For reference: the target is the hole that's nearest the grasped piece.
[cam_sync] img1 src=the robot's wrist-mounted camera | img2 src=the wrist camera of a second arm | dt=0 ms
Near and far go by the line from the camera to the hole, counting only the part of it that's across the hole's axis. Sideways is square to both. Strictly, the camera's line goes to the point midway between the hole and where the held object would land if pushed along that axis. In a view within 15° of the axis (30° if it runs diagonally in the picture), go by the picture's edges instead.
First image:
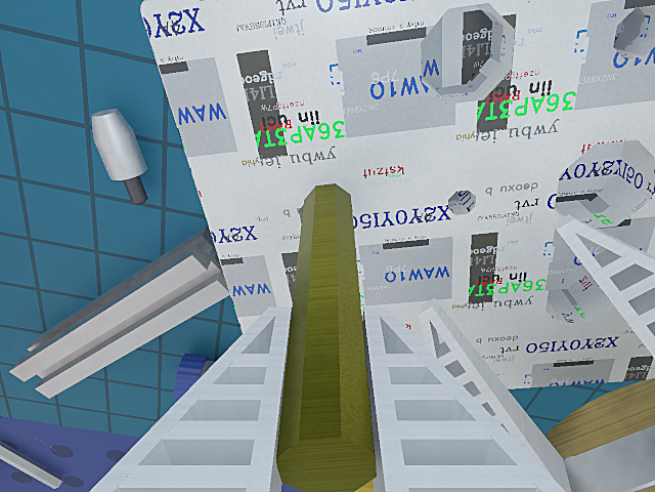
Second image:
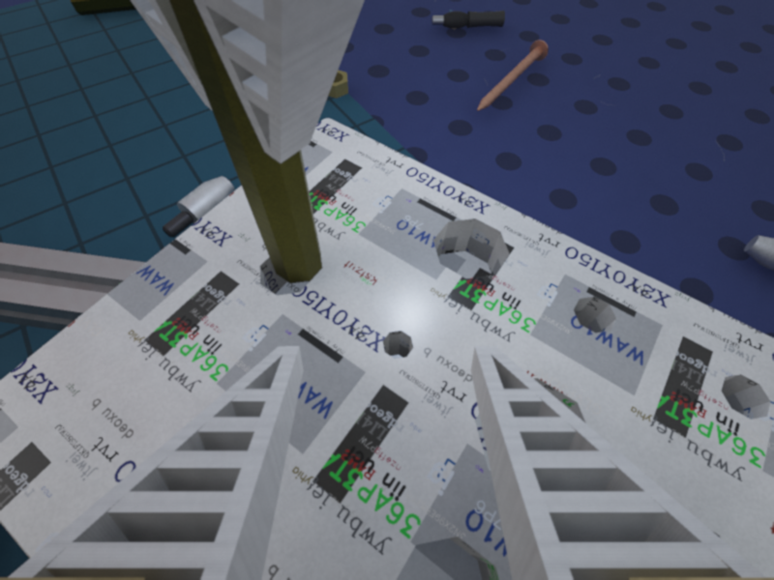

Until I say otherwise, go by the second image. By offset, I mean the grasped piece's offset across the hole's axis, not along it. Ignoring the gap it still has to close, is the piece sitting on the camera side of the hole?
No
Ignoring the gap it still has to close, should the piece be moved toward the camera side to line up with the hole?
Yes
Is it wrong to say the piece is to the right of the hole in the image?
No
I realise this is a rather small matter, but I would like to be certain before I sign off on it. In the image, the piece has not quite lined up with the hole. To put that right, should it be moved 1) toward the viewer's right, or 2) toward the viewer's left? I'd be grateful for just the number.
2
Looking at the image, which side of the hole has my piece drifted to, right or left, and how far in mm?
Right, 3.7 mm
